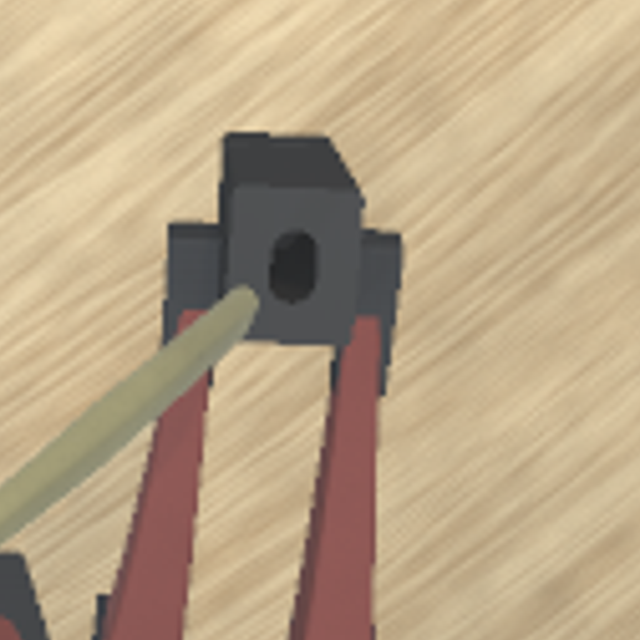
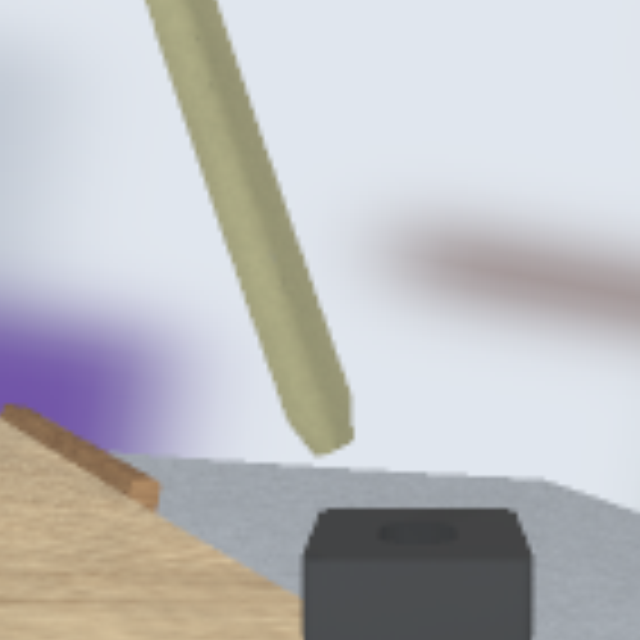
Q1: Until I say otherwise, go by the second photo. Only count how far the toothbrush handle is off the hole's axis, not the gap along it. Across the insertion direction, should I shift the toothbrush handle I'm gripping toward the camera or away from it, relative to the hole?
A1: I should shift it away from the camera.
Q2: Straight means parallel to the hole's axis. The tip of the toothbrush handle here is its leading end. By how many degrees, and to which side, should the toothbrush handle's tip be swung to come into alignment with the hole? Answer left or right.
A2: 19 degrees, left
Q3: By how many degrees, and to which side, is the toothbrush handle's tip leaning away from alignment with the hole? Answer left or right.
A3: 19 degrees, right
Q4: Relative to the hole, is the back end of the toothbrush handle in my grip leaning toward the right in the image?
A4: No
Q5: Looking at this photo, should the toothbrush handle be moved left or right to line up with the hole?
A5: It should be moved right.
